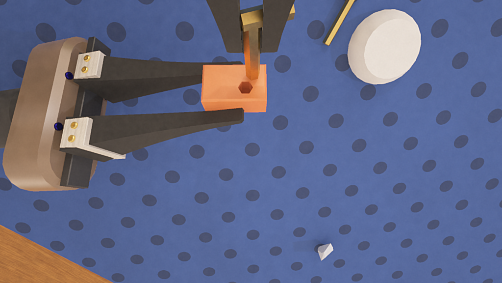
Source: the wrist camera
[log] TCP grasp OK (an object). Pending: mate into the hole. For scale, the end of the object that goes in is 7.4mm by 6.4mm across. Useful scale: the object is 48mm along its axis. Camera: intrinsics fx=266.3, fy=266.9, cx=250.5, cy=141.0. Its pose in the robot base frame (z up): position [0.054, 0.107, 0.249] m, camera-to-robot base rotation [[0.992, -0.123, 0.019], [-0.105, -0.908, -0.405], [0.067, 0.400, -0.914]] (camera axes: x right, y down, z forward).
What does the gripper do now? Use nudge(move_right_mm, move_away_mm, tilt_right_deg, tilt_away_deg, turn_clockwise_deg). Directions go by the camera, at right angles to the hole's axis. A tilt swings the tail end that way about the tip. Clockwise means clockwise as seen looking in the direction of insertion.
nudge(-4.2, -6.8, 1, 3, 15)
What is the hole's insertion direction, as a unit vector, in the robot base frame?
[0.00, -0.64, -0.77]
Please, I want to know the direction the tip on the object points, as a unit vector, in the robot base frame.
[0.01, -0.59, -0.80]
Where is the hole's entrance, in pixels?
(245, 87)
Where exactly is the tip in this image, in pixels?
(252, 74)
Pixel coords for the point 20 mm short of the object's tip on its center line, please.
(252, 54)
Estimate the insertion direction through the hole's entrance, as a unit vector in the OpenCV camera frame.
[0.02, 0.28, 0.96]
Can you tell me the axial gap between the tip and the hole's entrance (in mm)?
0.8
